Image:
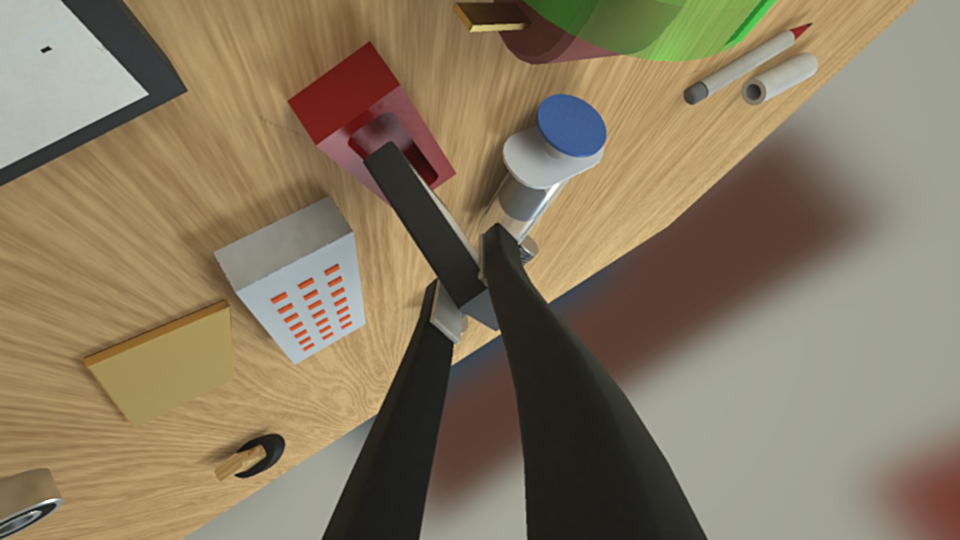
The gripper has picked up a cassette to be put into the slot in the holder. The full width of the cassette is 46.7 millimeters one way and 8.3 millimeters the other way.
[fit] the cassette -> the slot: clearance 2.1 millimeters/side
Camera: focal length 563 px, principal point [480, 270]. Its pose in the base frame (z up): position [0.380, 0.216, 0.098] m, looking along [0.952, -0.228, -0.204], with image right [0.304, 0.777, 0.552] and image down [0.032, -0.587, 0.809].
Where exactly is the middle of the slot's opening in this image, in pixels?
[400, 162]
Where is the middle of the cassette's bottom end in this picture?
[409, 186]
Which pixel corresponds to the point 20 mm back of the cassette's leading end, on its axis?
[449, 246]
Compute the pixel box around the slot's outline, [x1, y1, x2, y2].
[348, 113, 437, 197]
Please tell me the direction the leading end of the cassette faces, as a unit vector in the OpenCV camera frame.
[-0.54, -0.79, 0.28]
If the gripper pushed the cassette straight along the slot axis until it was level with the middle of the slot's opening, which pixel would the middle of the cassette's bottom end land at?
[395, 166]
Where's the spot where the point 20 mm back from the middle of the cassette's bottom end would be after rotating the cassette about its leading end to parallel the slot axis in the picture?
[450, 247]
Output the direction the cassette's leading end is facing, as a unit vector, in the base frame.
[0.08, -0.02, -1.00]
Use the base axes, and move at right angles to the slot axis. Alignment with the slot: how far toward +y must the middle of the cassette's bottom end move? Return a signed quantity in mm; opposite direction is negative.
2
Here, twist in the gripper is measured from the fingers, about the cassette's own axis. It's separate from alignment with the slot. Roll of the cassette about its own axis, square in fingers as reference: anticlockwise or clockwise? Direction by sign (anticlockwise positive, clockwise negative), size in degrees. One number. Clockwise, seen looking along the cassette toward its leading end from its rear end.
-14
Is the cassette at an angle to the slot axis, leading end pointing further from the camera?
Yes
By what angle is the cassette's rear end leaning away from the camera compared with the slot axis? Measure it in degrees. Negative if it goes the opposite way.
-4
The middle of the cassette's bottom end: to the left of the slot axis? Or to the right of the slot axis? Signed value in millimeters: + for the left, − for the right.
2
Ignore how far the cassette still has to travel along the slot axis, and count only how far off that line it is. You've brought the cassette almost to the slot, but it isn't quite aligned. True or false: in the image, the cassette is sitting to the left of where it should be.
True
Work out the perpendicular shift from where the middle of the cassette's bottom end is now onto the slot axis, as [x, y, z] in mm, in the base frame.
[-0.3, 1.7, 0.0]
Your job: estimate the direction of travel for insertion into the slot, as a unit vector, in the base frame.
[0.00, 0.00, -1.00]
